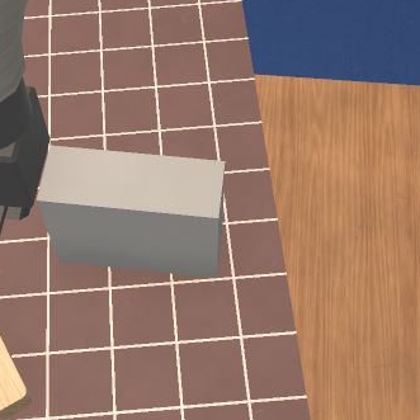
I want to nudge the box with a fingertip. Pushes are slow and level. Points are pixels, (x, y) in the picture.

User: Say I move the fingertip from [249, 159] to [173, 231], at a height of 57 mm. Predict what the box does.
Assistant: It slides, and turns clockwise by about 35° (seen from above).
